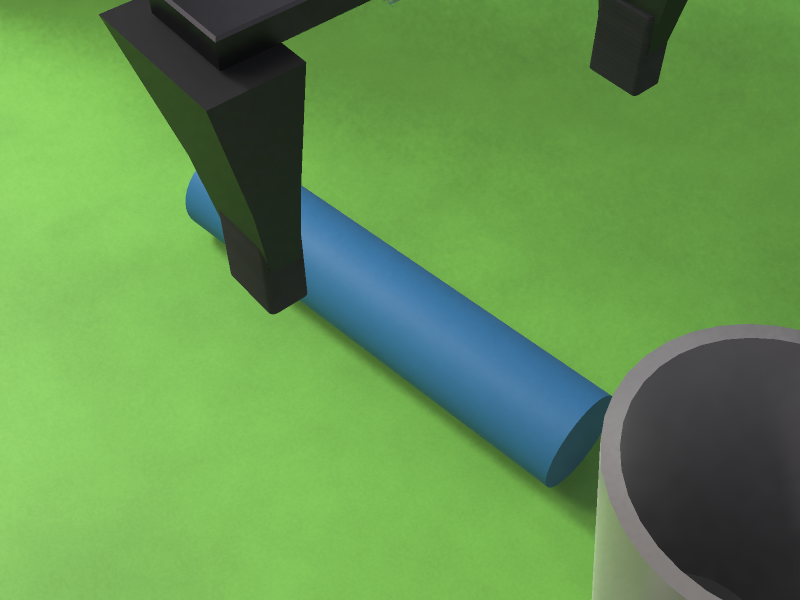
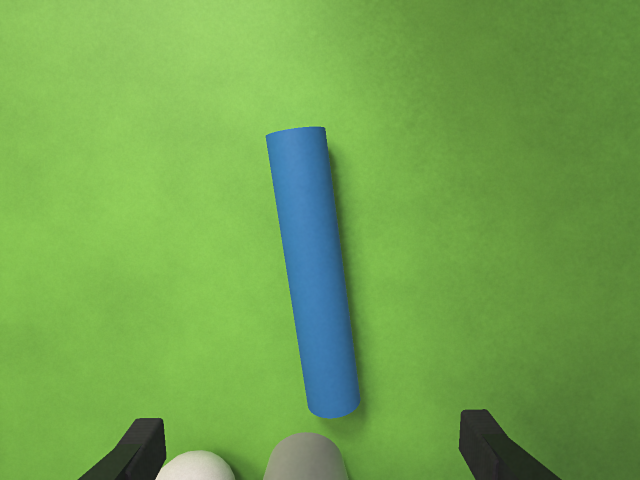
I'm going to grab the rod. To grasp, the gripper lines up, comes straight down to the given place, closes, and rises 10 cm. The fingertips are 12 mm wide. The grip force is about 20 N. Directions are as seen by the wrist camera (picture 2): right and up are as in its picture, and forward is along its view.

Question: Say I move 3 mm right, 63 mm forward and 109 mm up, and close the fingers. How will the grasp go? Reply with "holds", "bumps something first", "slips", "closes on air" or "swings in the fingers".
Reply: holds

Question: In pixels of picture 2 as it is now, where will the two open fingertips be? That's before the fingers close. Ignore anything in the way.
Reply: (225, 148) and (416, 147)

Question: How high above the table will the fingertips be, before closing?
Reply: 11 mm

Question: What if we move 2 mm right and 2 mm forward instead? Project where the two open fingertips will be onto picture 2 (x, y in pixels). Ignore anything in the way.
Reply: (173, 435) and (462, 427)

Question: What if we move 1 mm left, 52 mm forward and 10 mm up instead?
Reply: (211, 355) and (413, 350)

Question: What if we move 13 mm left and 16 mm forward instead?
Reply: (148, 413) and (406, 406)

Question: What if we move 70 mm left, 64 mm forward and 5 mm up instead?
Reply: (79, 357) and (270, 353)

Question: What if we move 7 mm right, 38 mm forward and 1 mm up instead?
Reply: (220, 386) and (440, 381)
